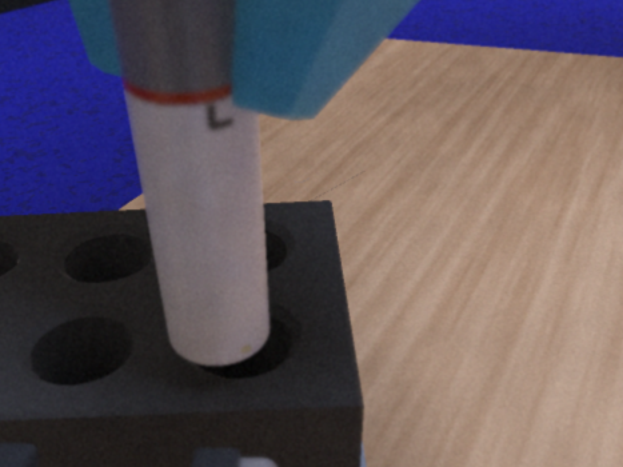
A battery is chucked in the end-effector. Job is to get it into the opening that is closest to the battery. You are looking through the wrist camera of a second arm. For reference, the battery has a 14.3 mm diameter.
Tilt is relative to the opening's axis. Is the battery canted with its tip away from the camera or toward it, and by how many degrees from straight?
Tip away from the camera, 3°
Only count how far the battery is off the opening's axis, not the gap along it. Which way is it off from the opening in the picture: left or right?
Left
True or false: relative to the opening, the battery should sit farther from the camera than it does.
True
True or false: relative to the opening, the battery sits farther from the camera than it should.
False
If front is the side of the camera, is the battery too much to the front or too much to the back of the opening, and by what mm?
Too much to the front, 6.3 mm.
